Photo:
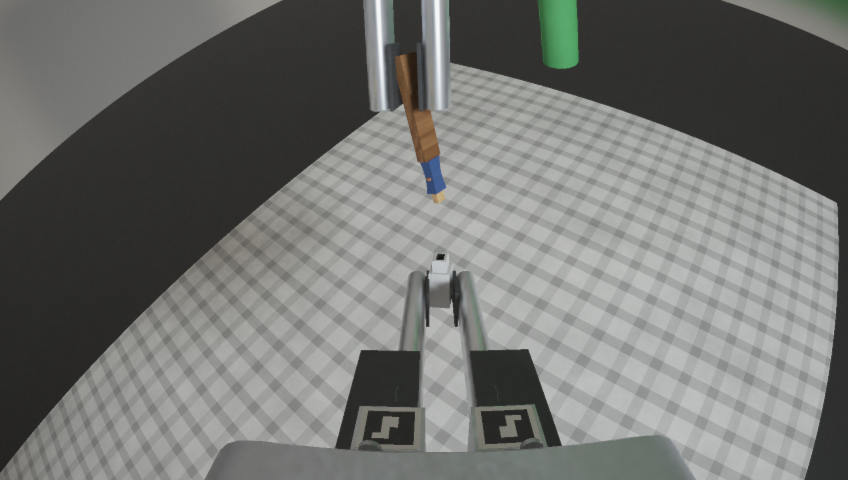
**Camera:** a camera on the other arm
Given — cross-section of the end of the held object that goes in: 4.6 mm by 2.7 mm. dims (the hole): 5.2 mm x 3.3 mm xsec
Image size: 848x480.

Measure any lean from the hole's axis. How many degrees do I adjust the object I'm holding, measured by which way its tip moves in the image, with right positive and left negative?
-11°
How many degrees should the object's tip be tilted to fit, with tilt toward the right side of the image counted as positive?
-11°
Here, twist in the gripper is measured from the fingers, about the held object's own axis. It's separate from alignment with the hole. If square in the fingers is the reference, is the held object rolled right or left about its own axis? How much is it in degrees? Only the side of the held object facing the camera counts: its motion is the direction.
Can't tell exactly from this view: somewhere between 34° left and 8° right. I'd look again from closer, or from another side.
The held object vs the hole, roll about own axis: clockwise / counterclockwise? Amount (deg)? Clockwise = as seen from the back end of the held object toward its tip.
Can't tell exactly from this view: probably between 64° clockwise and 22° clockwise. A closer look or another angle would help.
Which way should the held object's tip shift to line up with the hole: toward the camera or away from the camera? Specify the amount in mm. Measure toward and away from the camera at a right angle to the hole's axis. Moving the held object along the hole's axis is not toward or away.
0.0 mm
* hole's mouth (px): (440, 256)
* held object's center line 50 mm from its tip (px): (411, 81)
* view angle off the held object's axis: 69°
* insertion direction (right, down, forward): [0.03, 0.89, 0.46]
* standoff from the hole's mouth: 26.5 mm
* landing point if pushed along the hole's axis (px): (440, 256)
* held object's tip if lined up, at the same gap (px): (439, 201)
